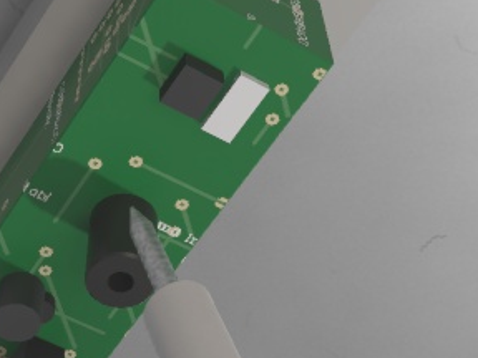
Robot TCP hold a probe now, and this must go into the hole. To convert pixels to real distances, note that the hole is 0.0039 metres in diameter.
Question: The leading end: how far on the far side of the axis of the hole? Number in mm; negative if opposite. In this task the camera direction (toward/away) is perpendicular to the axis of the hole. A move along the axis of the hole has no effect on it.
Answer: -21

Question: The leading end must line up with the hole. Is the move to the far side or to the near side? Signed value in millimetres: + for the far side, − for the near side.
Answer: 21

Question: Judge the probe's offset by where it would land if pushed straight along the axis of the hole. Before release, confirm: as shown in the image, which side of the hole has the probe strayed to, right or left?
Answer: Right

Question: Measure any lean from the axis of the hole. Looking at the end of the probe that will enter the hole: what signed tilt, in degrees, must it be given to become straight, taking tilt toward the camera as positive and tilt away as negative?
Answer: 3°

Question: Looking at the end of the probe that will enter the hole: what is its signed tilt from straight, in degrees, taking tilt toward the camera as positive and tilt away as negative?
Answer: -3°

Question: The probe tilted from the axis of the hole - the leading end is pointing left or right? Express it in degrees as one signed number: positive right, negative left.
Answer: -17

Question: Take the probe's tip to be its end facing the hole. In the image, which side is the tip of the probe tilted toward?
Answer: Left
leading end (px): [131, 207]
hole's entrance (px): [120, 282]
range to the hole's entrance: 17.8 cm
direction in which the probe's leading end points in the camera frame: [-0.32, -0.37, 0.87]

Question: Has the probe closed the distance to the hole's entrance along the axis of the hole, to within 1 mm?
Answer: no
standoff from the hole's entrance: 9 mm
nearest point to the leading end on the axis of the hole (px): [118, 327]
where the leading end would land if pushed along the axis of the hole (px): [133, 165]
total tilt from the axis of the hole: 17 degrees
